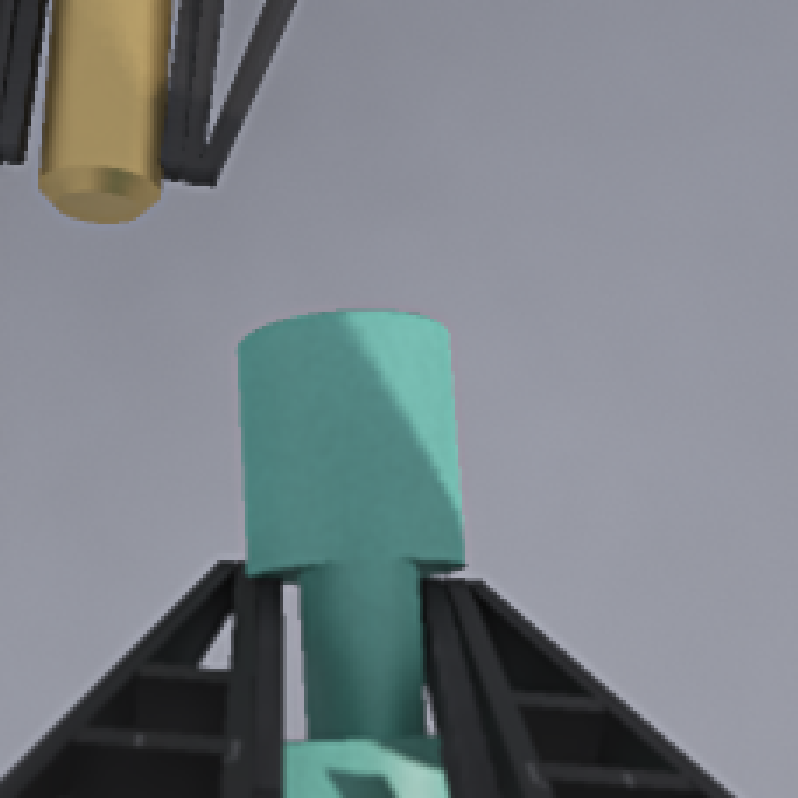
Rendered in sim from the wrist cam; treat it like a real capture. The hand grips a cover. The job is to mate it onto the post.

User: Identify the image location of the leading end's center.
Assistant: [342, 340]
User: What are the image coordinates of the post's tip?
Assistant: [98, 207]
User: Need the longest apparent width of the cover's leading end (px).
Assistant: 212 px
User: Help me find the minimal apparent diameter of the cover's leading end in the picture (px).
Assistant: 58 px
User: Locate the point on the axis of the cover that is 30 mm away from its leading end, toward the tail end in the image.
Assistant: [363, 697]
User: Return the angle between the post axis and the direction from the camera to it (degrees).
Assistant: 69°
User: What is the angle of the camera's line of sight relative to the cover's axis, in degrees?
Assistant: 74°
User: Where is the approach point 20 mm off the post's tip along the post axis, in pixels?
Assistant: [84, 405]
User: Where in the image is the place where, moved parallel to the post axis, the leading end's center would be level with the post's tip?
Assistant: [349, 152]
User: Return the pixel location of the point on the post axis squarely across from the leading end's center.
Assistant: [87, 373]
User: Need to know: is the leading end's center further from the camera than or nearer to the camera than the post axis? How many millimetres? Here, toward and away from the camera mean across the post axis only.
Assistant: Nearer, 16.4 mm
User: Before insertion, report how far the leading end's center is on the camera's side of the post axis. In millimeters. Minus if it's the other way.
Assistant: 16.4
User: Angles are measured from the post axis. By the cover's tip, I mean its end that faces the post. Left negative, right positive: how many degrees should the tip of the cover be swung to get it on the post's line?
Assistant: 6°
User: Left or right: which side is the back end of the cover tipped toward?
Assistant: Right
